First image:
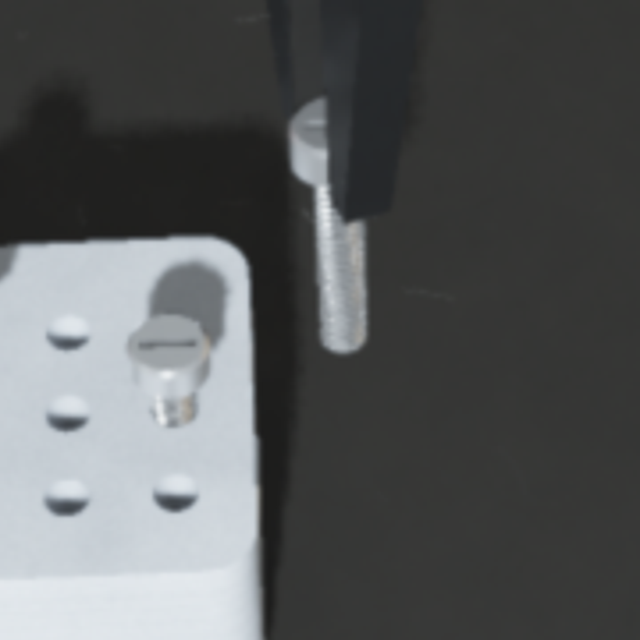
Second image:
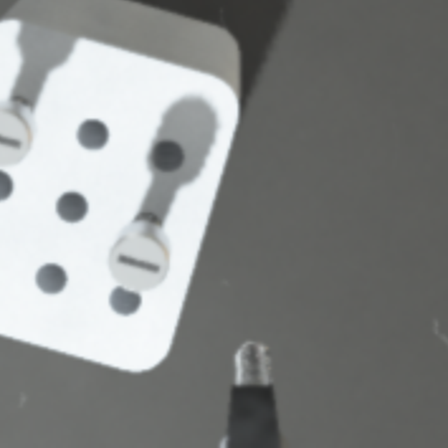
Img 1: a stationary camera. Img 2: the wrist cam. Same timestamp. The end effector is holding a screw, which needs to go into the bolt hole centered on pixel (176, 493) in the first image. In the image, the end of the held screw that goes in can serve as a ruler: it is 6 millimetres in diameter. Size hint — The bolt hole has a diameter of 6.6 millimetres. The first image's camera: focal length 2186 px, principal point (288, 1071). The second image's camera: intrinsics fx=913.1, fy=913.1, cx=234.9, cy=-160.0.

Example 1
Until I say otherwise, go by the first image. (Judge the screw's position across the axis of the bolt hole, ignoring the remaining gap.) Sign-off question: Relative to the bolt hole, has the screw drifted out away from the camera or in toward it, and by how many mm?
Out away from the camera, 8.0 mm
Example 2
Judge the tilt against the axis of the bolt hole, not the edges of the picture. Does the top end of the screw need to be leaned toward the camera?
Yes
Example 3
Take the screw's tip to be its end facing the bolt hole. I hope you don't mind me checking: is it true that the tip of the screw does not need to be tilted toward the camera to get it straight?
Yes
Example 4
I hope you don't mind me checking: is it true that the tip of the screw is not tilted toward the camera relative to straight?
No
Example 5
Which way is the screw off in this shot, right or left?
It's off to the right.
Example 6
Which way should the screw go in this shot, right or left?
It should go left.
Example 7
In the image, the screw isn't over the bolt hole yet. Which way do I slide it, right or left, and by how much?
Left, 23.8 mm
